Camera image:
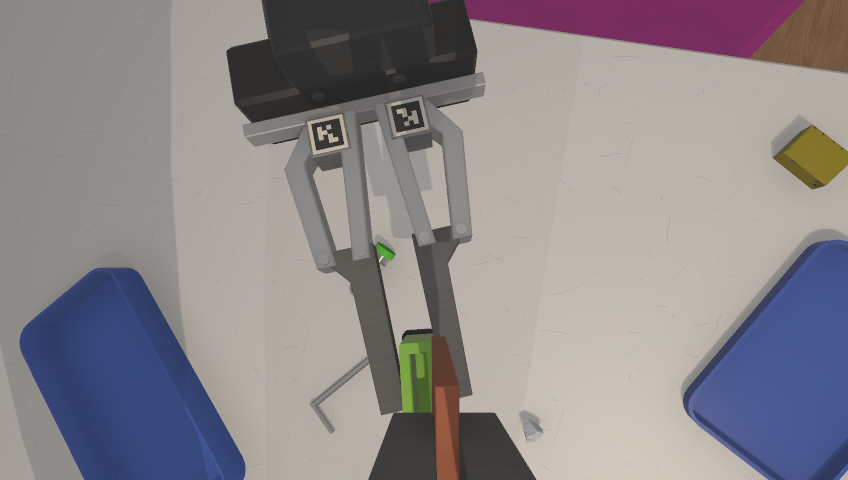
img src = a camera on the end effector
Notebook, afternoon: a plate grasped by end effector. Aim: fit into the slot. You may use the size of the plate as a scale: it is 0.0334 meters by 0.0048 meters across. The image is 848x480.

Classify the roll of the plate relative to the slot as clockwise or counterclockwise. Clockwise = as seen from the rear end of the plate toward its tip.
clockwise

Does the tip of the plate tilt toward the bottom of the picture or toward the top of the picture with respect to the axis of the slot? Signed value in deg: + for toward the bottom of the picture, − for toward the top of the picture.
-1

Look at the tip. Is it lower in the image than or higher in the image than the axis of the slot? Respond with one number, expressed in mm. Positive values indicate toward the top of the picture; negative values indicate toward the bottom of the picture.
7

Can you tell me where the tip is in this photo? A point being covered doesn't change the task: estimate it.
(438, 383)

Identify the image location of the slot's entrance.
(421, 402)

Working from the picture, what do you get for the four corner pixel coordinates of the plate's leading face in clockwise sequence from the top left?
(431, 336), (445, 336), (445, 431), (432, 431)

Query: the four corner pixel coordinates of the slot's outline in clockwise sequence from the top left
(409, 354), (426, 353), (433, 452), (416, 453)

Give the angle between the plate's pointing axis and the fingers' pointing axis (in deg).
0

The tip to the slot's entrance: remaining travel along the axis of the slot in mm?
Unclear when looking along the axis: about 0 to 11 mm. A side view would settle it.

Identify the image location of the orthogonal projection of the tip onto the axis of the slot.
(421, 403)

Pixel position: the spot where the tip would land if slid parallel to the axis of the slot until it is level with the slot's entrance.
(438, 383)
